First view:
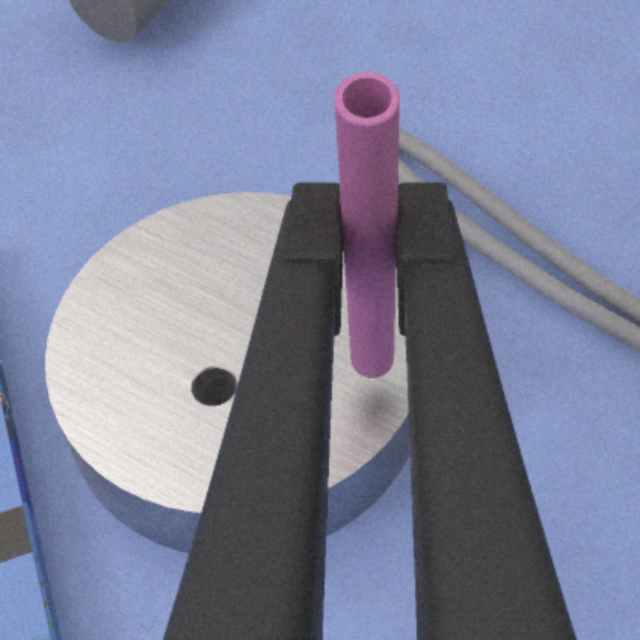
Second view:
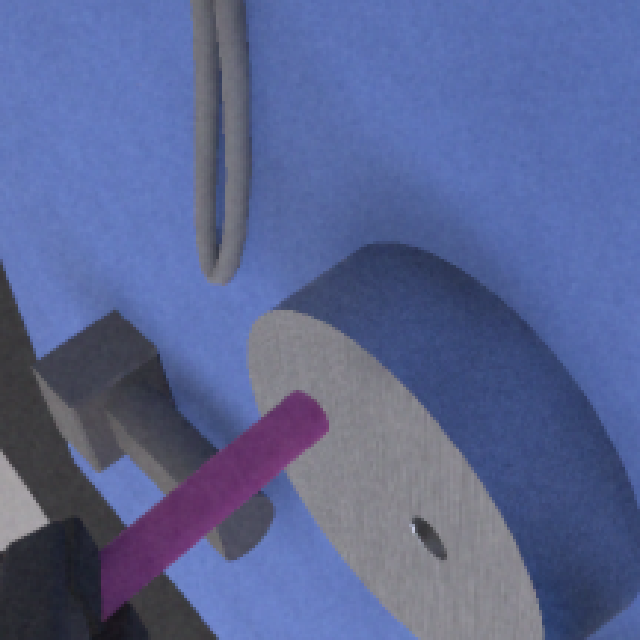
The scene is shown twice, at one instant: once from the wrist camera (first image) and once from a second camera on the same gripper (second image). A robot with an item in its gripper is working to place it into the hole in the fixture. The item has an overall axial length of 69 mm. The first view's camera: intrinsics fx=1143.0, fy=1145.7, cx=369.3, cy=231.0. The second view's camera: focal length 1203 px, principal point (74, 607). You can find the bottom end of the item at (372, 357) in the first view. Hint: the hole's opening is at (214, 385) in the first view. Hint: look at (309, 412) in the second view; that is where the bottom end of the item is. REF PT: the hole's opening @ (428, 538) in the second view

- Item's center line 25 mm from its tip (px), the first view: (370, 286)
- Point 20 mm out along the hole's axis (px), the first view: (199, 315)
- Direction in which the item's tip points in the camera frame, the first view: [0.01, 0.49, 0.87]
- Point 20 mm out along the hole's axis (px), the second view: (311, 622)
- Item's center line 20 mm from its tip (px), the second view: (195, 507)
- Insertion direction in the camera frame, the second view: [0.82, -0.57, 0.09]
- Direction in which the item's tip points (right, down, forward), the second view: [0.75, -0.62, 0.23]
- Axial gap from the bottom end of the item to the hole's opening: 7.4 mm
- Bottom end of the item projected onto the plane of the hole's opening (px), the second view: (355, 380)
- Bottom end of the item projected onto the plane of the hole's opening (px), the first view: (372, 382)
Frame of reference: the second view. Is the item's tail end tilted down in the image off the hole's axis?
Yes
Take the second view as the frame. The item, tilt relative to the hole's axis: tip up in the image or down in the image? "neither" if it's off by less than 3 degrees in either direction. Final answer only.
Up
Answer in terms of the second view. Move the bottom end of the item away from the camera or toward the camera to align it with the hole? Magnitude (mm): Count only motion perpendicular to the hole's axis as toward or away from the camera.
12.0 mm away
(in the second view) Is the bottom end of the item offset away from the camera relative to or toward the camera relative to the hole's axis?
Toward
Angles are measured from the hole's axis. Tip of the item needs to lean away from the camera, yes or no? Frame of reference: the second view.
No
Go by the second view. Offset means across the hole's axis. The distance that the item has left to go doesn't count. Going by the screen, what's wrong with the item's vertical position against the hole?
It's high
